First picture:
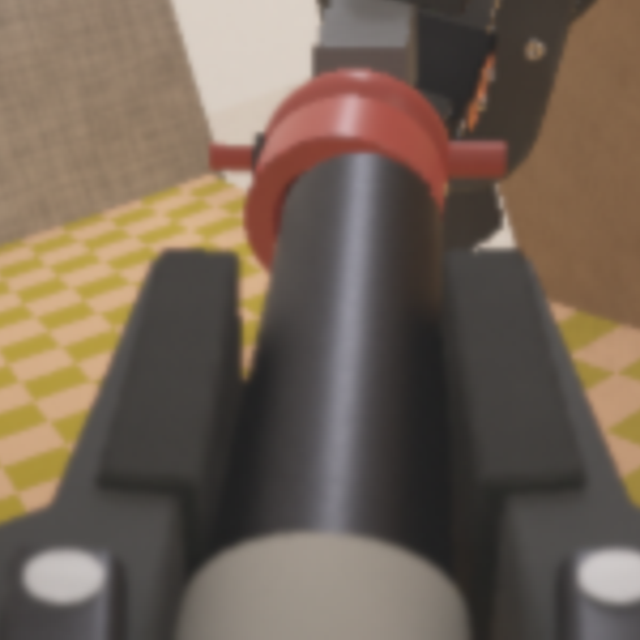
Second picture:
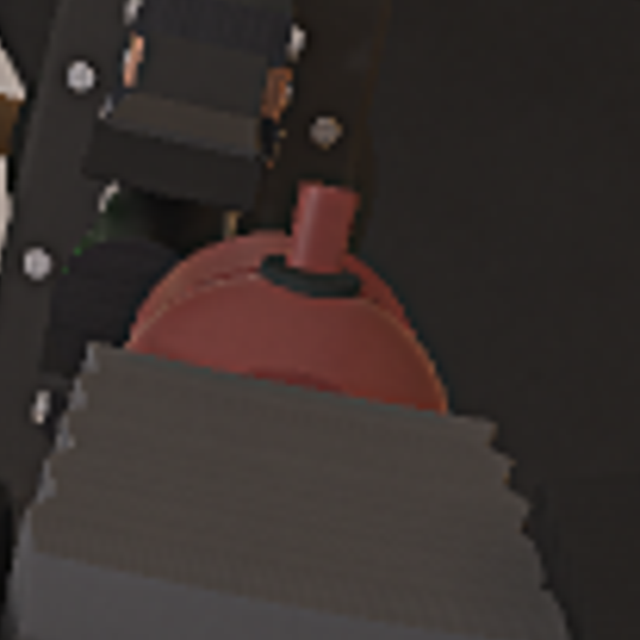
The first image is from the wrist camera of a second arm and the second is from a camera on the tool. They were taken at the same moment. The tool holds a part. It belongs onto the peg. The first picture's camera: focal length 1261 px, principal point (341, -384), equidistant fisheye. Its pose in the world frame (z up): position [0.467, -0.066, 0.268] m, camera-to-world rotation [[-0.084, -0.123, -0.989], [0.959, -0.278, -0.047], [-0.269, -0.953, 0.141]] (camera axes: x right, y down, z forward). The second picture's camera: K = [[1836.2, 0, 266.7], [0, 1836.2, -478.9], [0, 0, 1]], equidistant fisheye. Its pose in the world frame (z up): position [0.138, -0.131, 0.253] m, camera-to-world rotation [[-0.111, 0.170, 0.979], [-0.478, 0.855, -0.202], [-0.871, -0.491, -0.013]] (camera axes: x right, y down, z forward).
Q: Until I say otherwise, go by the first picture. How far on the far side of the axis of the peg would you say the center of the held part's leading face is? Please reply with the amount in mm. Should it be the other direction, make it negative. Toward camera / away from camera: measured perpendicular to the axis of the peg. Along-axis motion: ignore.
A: 15

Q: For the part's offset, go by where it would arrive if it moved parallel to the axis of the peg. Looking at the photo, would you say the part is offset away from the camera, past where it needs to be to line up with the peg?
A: Yes

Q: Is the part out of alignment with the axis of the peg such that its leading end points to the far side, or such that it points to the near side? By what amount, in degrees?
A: 0°

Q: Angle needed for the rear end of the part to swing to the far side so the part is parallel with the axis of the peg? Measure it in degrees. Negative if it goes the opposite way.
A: 0

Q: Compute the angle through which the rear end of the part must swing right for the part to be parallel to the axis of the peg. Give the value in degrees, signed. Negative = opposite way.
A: -2

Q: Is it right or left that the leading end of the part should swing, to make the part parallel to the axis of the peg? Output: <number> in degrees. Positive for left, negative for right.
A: -2
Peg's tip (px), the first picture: (361, 221)
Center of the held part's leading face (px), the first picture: (341, 224)
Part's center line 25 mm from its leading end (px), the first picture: (356, 152)
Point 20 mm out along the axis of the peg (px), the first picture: (367, 149)
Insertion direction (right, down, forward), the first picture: [-0.05, 0.00, -1.00]
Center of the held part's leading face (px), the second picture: (271, 370)
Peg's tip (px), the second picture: (129, 315)
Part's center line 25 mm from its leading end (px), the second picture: (272, 453)
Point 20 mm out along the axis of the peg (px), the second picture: (114, 356)
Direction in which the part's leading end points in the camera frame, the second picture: [0.00, 0.19, 0.98]
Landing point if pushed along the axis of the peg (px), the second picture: (271, 313)
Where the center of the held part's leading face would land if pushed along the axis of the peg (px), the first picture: (328, 329)

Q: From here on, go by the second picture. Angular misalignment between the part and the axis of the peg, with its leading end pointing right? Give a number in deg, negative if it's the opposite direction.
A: 0
